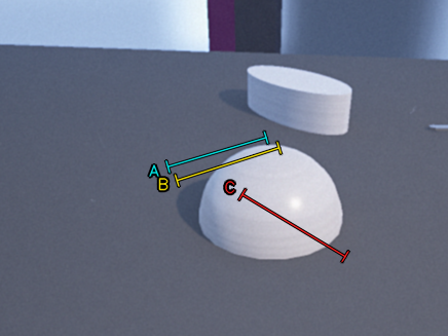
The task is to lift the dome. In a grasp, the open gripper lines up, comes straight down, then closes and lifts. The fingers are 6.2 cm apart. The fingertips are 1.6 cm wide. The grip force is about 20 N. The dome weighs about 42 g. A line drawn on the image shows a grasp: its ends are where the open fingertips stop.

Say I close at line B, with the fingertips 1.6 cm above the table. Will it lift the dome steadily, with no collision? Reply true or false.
false
